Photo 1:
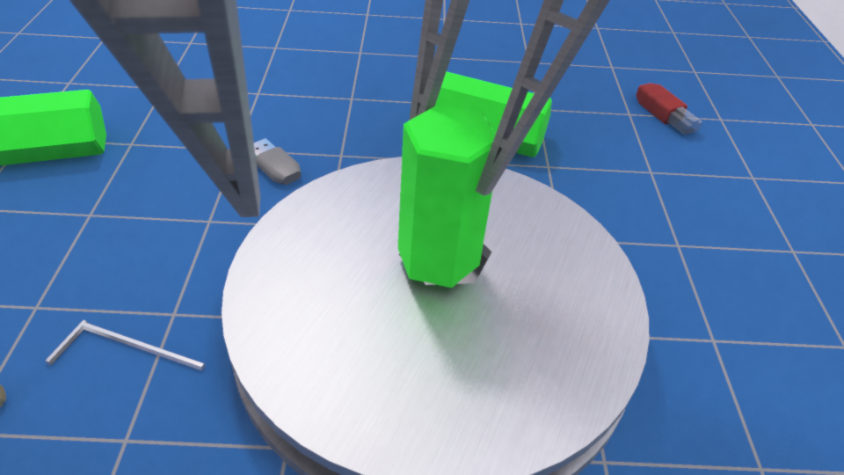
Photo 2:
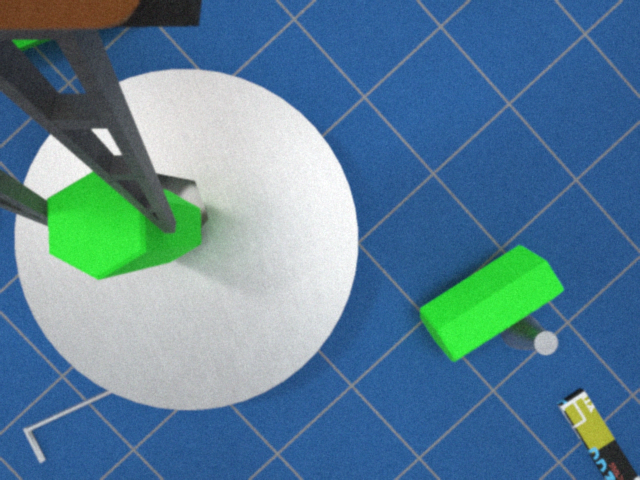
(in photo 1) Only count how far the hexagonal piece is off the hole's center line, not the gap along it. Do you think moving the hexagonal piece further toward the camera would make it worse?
Yes

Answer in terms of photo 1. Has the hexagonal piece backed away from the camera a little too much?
No

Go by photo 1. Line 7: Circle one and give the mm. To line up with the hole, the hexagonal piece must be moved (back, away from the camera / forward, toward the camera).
Back, away from the camera, 7.3 mm

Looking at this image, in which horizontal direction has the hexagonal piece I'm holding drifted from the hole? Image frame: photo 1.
To the left.

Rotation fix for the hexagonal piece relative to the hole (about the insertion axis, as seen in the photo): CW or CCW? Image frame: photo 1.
CCW

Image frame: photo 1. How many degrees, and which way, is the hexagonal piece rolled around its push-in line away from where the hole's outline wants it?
18° clockwise.
